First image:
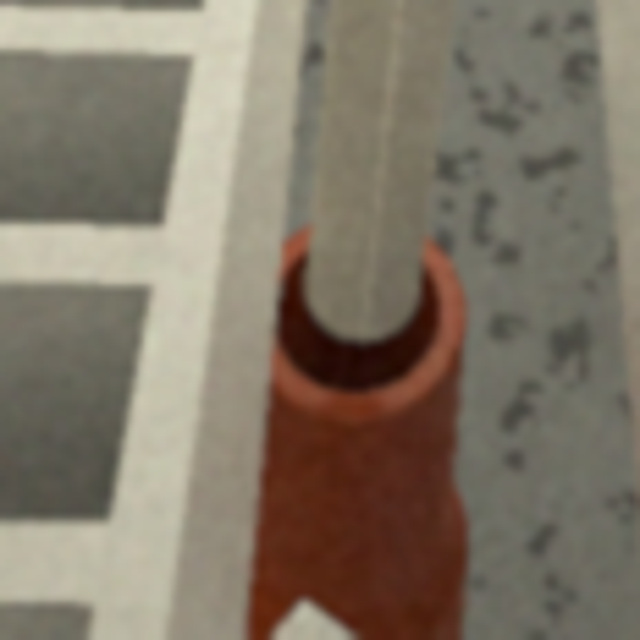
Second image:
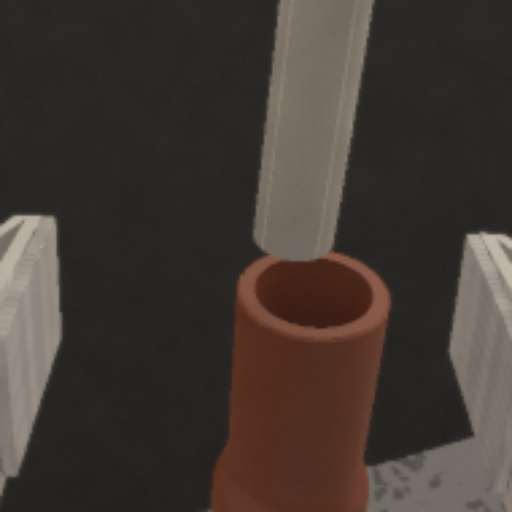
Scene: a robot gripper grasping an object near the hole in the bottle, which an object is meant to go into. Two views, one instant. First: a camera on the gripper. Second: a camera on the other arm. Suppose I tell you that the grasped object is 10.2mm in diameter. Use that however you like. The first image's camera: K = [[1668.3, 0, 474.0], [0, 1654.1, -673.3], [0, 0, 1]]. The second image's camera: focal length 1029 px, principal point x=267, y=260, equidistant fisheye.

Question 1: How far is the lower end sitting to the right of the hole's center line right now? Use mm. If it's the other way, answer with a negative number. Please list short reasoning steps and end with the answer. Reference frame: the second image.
Lower end at x=293, y=237, hole at x=314, y=290
Gap along the axis ≈ 10.8 mm
Pushed straight in, it lands at x=286, y=304
Its miss has a component of 25.5 px to the left
Scale that way ≈ 7.46 px/mm
Offset = 25.5 / 7.46 = 3.4 mm
=> -3.4
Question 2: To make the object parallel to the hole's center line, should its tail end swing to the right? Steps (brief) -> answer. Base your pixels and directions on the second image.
Lower end at x=293, y=237
20 mm back along its center line: x=312, y=97
If it were straight, that would be at x=306, y=94
The difference has a component of 6.5 px to the right
At about 8.6 px/mm, that's 6.5 / 8.6 = 0.8 mm
Its tail end leans asin(0.8 / 20) = 2° that way, so its lower end points to the left
=> No
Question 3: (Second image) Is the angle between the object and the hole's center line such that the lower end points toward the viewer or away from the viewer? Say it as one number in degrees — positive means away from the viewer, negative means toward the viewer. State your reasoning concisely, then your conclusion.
Lower end at x=293, y=237
20 mm back along its center line: x=312, y=97
If it were straight, that would be at x=306, y=94
The difference has a component of 2.6 px toward the viewer
At about 3.68 px/mm, that's 2.6 / 3.68 = 0.7 mm
Its tail end leans asin(0.7 / 20) = 2° that way, so its lower end points away from the viewer
=> 2
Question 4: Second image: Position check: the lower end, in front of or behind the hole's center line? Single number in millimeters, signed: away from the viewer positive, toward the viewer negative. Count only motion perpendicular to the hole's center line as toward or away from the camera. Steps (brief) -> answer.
The second image: lower end at x=293, y=237, hole at x=314, y=290
The first image: lower end at x=362, y=285, hole at x=357, y=309
Let g be the gap along the axis, d the offset away from the second image's camera, and s the offset to the right in the second image
s ≈ -3.4 mm
In the second image it looks 6.5 mm out along the axis: 0.81 g + 0.59 d + 0.01 s = 6.5
In the first image it looks 0.4 mm across the axis (right is positive): -0.74 d + 0.68 s = 0.4
Solving: g = 10.7 mm, d = -3.7 mm
=> -3.7
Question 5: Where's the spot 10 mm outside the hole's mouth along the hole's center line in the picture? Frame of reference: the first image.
x=359, y=240
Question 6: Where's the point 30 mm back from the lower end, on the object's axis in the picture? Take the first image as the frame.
x=388, y=49
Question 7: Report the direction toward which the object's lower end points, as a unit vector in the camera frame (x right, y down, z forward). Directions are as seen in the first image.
[-0.10, 0.90, 0.42]
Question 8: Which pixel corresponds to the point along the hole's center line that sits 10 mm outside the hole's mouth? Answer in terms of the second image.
x=321, y=229
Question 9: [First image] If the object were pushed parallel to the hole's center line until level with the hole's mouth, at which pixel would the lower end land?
x=360, y=360
